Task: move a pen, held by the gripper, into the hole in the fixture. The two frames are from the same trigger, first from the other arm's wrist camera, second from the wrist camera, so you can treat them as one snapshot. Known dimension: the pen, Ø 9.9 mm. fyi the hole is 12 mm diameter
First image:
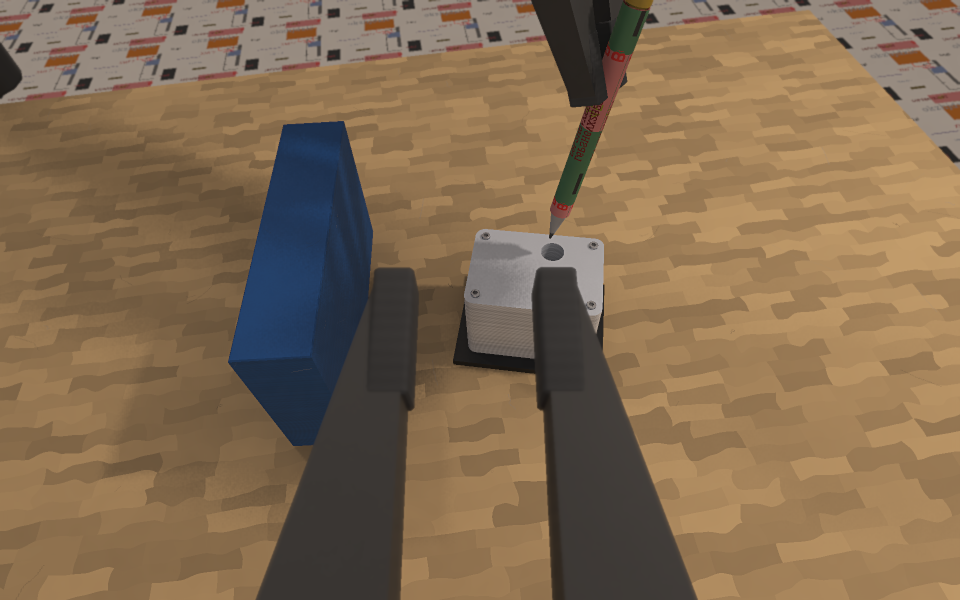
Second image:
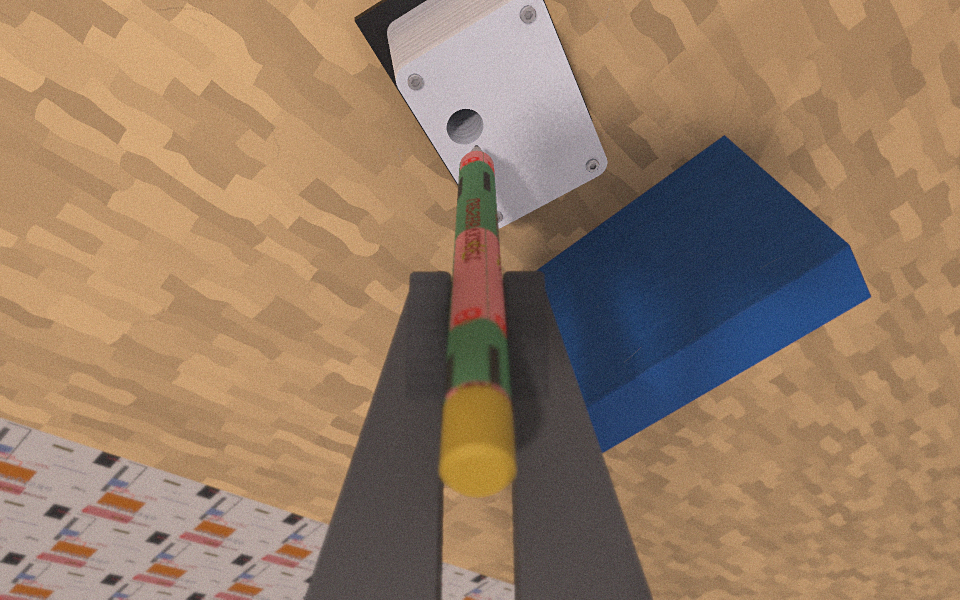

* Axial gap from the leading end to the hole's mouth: 11.5 mm
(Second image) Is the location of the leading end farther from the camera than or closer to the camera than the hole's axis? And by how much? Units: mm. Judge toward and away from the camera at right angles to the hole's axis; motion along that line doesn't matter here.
Farther, 1.9 mm
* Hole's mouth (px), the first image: [552, 251]
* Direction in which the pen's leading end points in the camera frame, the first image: [-0.16, 0.63, 0.76]
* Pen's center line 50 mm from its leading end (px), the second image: [476, 215]
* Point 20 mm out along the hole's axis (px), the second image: [475, 155]
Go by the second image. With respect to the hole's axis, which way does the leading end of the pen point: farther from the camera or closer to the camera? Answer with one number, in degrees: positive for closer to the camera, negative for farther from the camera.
-9.9
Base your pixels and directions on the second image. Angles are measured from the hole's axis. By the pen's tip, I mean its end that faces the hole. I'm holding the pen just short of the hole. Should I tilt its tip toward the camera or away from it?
Toward the camera.
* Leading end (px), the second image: [476, 146]
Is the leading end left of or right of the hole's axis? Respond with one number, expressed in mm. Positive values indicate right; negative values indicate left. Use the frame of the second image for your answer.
1.2
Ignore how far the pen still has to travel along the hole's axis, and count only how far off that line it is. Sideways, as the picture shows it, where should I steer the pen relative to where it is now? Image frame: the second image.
Further left
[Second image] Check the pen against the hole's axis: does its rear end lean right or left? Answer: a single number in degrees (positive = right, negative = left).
-6.8
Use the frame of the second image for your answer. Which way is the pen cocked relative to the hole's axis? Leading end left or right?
Right
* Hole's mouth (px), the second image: [465, 127]
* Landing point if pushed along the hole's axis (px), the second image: [470, 130]
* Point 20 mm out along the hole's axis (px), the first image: [555, 225]
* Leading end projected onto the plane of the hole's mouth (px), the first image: [548, 252]
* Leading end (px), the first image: [549, 238]
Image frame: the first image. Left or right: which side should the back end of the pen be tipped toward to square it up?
Left
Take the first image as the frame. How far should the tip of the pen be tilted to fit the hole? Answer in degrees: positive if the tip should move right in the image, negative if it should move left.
+10.6°
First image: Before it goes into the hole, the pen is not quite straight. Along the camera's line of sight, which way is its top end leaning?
Away from the camera
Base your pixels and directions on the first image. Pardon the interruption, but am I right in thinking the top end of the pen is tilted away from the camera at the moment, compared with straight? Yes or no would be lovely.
Yes
